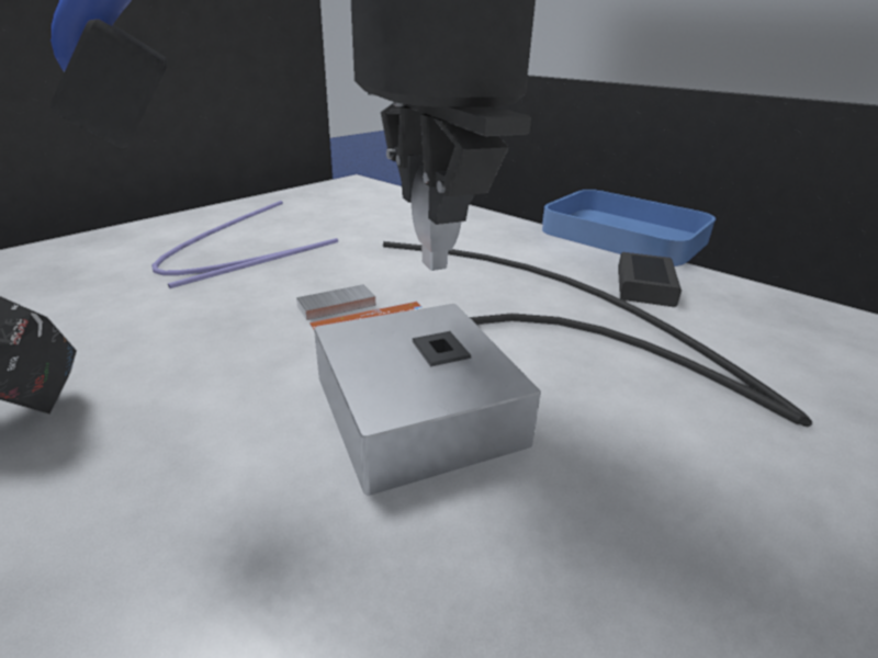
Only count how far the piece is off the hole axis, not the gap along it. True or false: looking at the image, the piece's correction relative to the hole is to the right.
True
